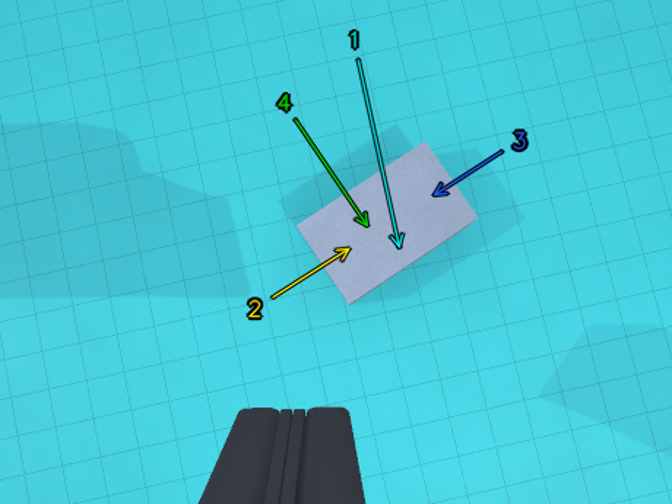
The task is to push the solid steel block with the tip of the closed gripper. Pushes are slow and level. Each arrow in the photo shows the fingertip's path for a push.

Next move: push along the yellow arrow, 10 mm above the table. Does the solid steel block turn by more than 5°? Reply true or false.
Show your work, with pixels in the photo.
The push goes from (272, 297) to (348, 248).
In the photo, it goes mostly right.
The center of mass is at (385, 226).
The push's line passes through the center of mass.
Pushing right, through the center of mass, slides it with almost no turn.
Answer: false
